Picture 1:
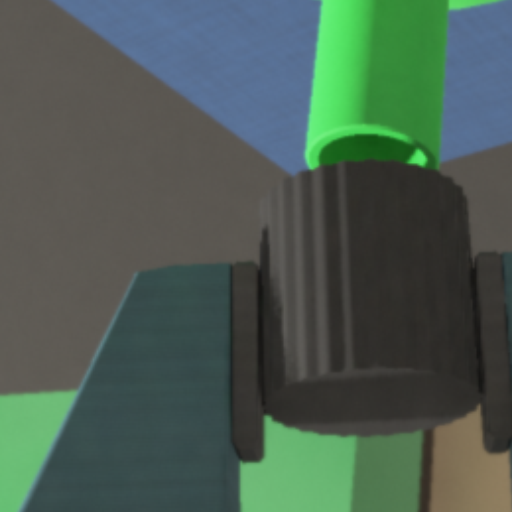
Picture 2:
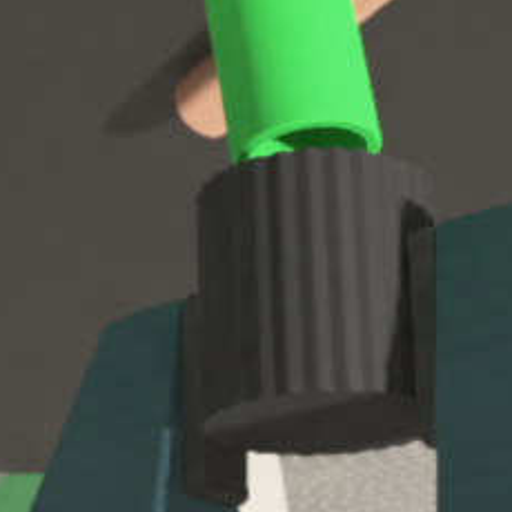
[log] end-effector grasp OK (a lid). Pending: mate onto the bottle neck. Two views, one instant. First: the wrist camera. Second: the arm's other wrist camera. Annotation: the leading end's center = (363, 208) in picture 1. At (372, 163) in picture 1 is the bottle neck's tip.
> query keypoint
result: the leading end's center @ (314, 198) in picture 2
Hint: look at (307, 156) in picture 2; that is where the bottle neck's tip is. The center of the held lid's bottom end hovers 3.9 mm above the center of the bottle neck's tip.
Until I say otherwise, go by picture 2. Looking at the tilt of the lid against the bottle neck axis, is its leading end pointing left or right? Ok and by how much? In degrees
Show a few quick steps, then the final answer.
Leading end at (314, 198)
10 mm back along its center line: (321, 330)
If it were straight, that would be at (338, 327)
The difference has a component of 17.9 px left
At about 14.35 px/mm, that's 17.9 / 14.35 = 1.2 mm
Its rear end leans asin(1.2 / 10) = 7° that way, so its leading end points right
=> Right, 7°

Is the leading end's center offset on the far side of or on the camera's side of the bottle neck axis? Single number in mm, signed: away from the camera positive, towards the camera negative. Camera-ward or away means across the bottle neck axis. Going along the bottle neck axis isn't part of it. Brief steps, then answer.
Picture 2: leading end at (314, 198), bottle neck at (307, 156)
Picture 1: leading end at (363, 208), bottle neck at (372, 163)
Let g be the gap along the axis, d the offset away from picture 2's camera, and s the offset to the right in picture 2
s ≈ 0.0 mm
In picture 2 it looks 3.0 mm out along the axis: 0.9 g + 0.44 d = 3.0
In picture 1 it looks 3.8 mm out along the axis: 0.86 g - 0.46 d - 0.23 s = 3.8
Solving: g = 3.9 mm, d = -1.1 mm
=> -1.1
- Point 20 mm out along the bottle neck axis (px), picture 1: (353, 388)
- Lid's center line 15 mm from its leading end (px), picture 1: (371, 381)
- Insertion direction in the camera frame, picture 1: [0.08, -0.90, 0.44]
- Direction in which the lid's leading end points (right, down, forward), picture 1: [-0.04, -0.92, 0.40]
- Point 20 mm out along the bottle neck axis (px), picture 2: (355, 414)
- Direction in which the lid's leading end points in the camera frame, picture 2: [-0.04, -0.94, 0.35]
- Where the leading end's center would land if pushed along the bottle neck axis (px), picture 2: (306, 151)
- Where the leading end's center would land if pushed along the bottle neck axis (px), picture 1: (366, 168)

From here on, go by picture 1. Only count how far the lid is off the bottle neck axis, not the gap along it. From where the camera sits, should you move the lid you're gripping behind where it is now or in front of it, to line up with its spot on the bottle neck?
In front

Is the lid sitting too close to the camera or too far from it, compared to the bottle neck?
Too far
